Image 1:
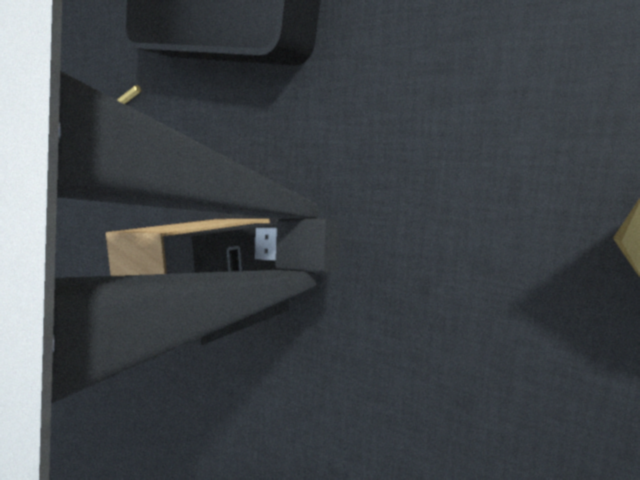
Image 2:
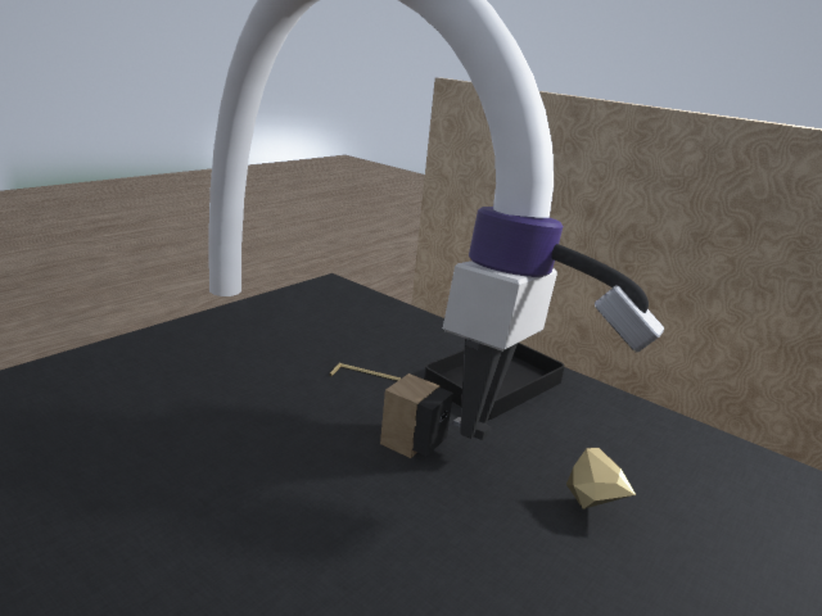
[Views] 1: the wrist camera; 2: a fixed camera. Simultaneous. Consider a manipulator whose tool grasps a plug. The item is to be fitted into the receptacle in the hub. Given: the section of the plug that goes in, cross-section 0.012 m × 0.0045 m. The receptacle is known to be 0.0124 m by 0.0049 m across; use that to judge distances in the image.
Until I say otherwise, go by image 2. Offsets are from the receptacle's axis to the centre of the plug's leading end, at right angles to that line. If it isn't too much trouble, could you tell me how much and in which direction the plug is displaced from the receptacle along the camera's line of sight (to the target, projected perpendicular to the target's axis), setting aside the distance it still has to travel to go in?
9.3 mm away from the camera
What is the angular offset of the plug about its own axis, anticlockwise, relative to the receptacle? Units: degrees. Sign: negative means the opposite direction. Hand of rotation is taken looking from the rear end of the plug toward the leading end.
-9
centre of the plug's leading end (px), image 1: (259, 243)
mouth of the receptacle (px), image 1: (234, 265)
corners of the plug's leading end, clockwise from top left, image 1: (255, 227), (263, 228), (262, 259), (254, 259)
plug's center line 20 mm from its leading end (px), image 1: (300, 245)
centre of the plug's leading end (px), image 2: (455, 420)
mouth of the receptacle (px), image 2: (444, 416)
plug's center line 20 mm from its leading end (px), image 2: (474, 428)
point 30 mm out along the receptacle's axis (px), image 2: (471, 427)
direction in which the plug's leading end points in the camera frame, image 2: [-0.84, -0.28, 0.47]
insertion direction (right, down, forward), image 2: [-0.84, -0.28, 0.47]
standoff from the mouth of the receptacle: 9.2 mm
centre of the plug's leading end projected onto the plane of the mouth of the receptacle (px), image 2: (447, 416)
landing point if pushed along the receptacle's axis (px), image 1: (241, 243)
